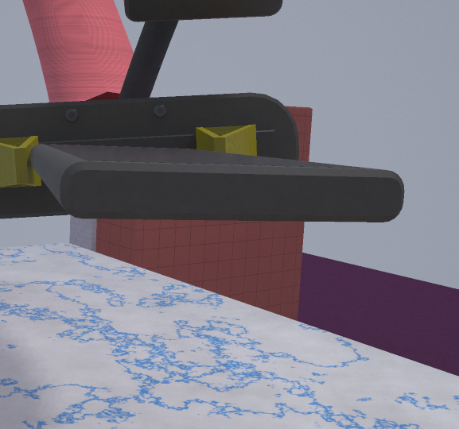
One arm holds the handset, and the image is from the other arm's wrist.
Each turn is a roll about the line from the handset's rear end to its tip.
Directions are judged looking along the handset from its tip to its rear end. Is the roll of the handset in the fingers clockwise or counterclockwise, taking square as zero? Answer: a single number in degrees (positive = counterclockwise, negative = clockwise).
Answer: -5
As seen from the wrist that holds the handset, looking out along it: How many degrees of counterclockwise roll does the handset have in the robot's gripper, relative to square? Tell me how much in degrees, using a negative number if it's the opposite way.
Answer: 5
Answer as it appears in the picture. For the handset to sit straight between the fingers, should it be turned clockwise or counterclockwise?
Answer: counterclockwise
